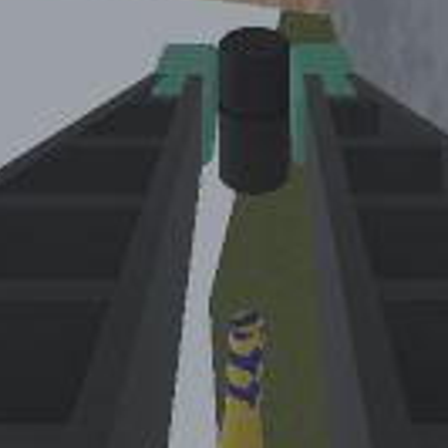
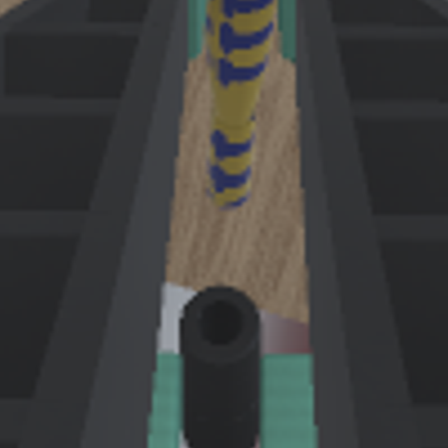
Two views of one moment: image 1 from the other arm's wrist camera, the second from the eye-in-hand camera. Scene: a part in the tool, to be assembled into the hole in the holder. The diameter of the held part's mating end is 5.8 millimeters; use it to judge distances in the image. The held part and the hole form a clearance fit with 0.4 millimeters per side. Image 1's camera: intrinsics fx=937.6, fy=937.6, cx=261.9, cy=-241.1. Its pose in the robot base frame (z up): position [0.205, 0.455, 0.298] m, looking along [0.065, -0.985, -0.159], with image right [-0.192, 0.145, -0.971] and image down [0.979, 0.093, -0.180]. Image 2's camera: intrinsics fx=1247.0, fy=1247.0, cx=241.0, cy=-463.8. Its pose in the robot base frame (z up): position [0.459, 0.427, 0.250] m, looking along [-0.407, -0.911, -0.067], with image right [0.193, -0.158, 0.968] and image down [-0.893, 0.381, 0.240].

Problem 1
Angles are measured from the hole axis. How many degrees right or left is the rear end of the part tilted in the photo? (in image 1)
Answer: 3° left.

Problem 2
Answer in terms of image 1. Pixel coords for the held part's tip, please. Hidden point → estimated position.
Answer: [247, 321]

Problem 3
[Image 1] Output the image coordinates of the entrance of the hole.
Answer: [254, 176]

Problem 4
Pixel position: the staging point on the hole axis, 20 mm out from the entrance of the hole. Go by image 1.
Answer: [254, 288]

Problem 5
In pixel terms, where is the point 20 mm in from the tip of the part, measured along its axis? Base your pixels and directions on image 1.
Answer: [241, 430]

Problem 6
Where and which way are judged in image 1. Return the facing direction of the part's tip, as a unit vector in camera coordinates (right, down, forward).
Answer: [0.05, -0.99, -0.09]

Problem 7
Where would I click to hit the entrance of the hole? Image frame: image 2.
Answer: [220, 321]

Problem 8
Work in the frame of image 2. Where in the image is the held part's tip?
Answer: [228, 190]

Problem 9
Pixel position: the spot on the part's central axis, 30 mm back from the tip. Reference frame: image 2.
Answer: [239, 21]

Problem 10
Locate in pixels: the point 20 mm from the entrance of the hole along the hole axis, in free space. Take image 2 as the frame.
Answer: [219, 223]

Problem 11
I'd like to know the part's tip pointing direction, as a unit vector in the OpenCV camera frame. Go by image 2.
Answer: [-0.05, 0.92, 0.39]

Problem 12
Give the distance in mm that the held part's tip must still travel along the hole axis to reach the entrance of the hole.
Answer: 26 mm

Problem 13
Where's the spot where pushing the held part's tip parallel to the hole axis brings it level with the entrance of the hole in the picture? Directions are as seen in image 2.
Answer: [228, 321]

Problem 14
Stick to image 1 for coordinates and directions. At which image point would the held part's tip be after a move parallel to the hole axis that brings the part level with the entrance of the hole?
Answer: [247, 176]
